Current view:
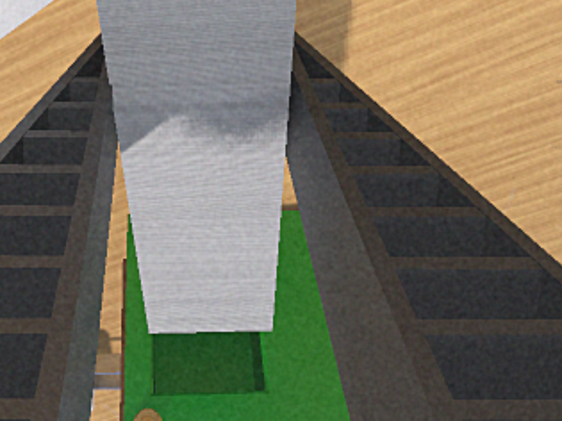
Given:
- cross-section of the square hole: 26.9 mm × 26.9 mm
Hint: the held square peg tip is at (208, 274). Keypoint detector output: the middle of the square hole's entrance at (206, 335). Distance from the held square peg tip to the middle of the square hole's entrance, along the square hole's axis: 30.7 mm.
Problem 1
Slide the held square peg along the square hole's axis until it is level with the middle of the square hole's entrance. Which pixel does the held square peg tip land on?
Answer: (205, 335)
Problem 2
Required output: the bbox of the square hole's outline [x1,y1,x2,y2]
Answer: [152, 284, 265, 391]
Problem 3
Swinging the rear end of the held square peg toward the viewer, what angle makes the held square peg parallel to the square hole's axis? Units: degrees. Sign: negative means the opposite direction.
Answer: -2
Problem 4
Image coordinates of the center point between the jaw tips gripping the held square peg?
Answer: (198, 66)
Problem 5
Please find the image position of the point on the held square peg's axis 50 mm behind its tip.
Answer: (203, 146)
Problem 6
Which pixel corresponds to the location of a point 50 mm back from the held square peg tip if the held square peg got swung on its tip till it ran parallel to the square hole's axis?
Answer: (214, 140)
